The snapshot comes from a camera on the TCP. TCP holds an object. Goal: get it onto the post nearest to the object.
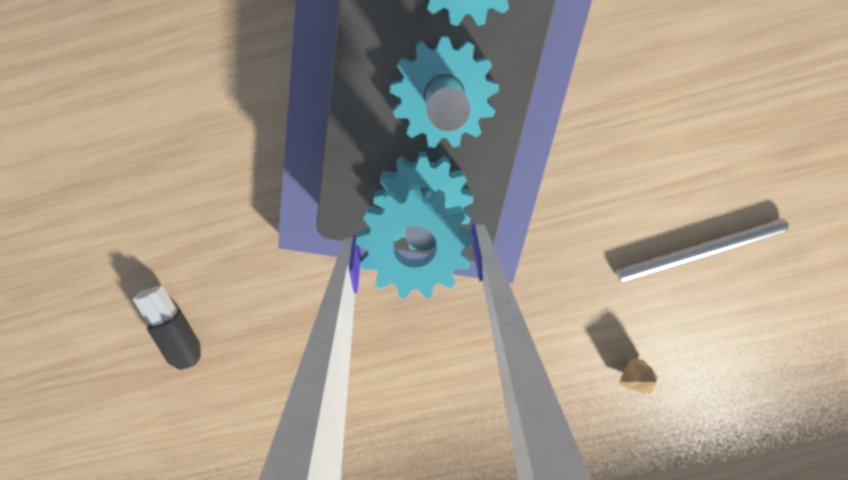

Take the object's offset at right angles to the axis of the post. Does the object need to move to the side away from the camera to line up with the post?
No
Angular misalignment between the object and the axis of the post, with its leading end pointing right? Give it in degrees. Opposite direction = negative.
0
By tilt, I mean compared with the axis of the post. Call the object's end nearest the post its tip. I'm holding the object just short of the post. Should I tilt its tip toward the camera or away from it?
Toward the camera.
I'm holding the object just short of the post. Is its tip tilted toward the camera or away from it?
Away from the camera.
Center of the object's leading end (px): (415, 239)
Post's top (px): (424, 232)
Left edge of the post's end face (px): (404, 233)
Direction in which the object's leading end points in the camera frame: [-0.01, -0.34, 0.94]
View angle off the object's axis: 20°
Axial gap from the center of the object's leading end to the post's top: 1.7 mm
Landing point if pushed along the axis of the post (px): (415, 237)
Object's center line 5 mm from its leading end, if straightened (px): (415, 245)
